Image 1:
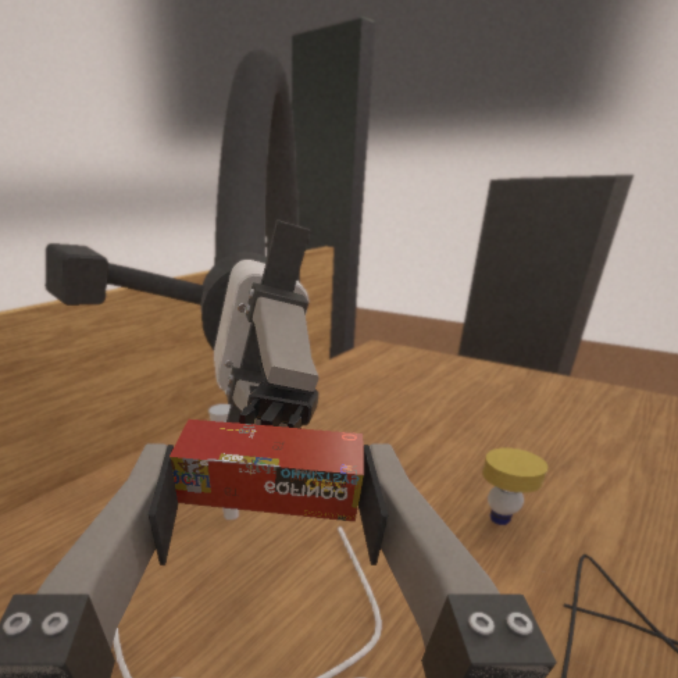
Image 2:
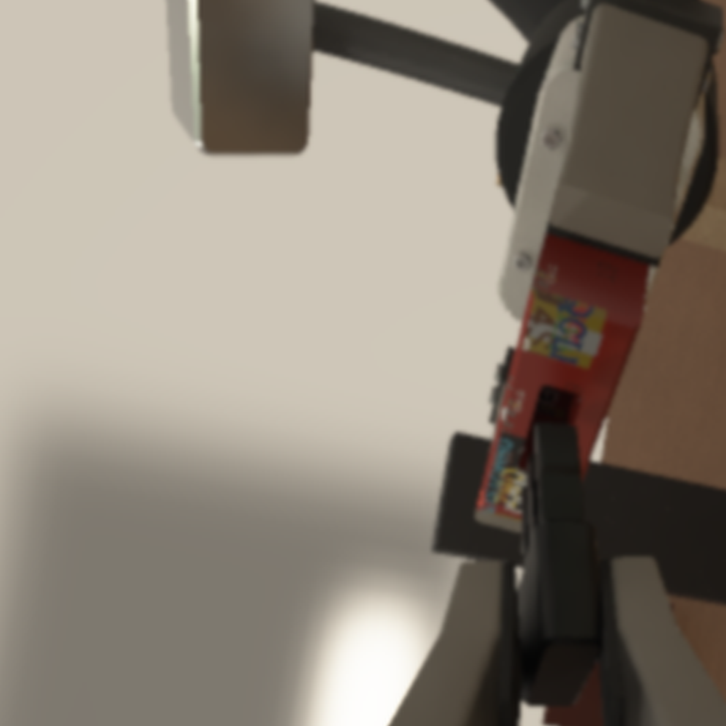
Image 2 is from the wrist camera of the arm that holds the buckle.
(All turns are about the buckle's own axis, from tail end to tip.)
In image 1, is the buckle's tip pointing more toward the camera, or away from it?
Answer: Toward
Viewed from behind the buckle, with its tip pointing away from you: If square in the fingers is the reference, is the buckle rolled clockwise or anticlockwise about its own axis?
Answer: Clockwise
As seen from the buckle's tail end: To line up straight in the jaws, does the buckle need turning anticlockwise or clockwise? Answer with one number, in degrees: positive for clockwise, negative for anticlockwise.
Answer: -10
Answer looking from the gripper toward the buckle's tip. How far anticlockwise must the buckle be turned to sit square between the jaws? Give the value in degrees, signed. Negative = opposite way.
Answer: 10
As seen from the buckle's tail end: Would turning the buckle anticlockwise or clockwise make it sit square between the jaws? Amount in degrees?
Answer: 10° anticlockwise
